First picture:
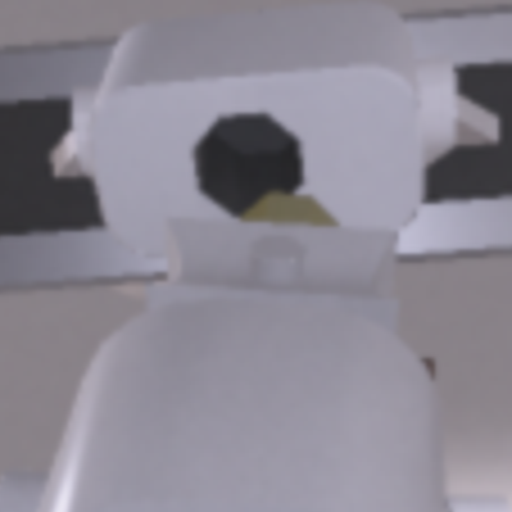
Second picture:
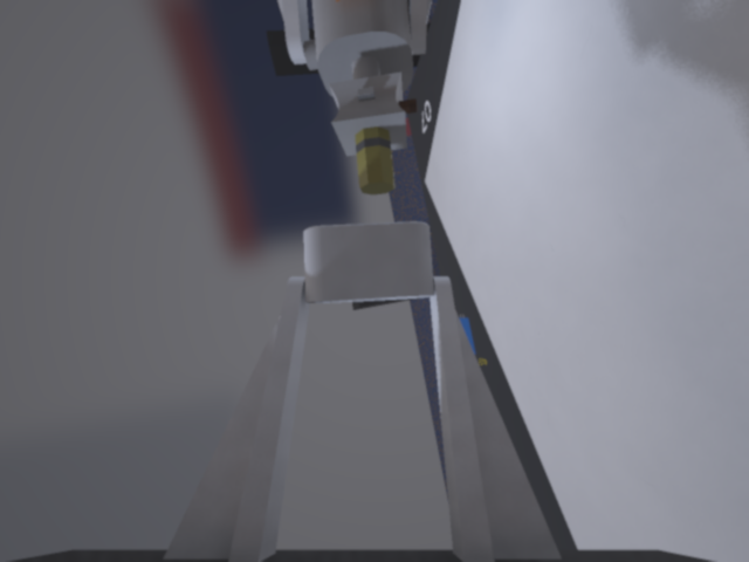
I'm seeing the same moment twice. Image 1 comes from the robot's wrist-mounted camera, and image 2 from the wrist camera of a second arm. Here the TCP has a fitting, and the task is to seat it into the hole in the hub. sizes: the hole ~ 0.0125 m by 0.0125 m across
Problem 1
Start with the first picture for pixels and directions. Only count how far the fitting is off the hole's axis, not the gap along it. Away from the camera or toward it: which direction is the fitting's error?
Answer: Away from the camera.

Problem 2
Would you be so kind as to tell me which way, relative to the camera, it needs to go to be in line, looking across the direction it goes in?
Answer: Toward the camera

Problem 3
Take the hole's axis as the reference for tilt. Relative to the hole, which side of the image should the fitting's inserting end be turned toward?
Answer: Left

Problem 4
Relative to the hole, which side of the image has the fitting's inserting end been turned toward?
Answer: Right

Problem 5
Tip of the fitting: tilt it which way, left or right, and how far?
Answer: 2° to the left

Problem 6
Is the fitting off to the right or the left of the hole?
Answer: It's off to the right.

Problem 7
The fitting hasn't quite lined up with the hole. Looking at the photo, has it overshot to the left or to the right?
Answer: It has overshot to the right.
